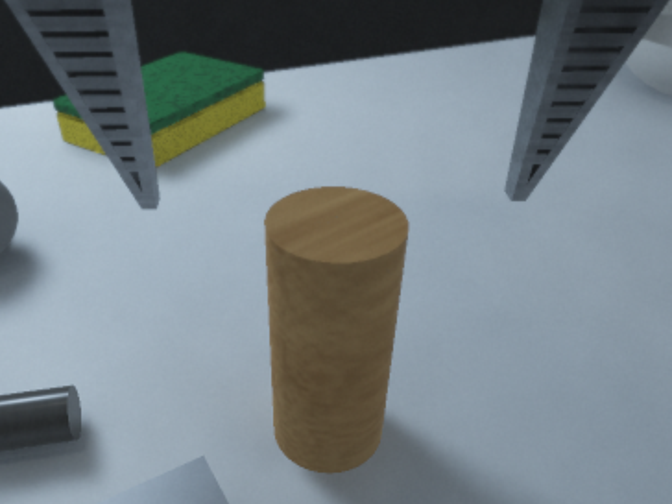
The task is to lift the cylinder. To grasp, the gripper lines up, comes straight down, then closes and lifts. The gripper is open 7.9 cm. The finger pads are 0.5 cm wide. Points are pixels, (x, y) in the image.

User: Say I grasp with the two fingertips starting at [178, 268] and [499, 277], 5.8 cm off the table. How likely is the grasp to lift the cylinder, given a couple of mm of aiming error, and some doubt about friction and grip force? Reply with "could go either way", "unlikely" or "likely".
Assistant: likely
